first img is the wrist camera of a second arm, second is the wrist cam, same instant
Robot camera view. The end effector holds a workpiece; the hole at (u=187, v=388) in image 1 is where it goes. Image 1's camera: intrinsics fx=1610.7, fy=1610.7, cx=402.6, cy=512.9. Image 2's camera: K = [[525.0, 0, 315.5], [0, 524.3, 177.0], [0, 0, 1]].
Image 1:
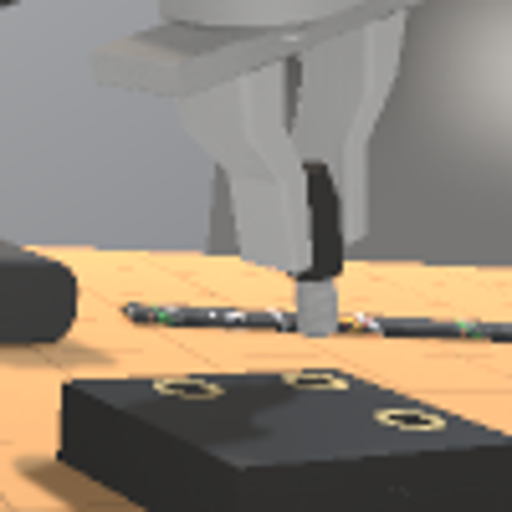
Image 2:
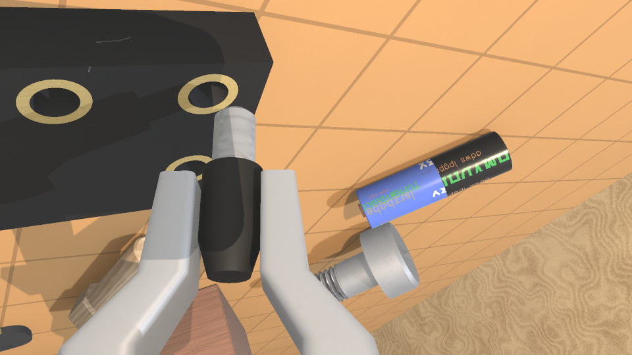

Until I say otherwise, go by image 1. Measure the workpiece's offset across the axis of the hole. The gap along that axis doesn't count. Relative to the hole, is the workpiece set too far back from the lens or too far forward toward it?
Too far back from the lens, 23.5 mm.

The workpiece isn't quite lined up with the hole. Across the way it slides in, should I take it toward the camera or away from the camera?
toward

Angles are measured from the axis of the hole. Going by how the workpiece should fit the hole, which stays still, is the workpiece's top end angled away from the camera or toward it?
The top end is angled 14 degrees toward the camera.

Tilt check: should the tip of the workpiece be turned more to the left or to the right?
left

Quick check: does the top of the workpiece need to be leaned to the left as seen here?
No.

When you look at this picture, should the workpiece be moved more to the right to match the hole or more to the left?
left

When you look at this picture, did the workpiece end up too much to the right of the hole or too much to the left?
right
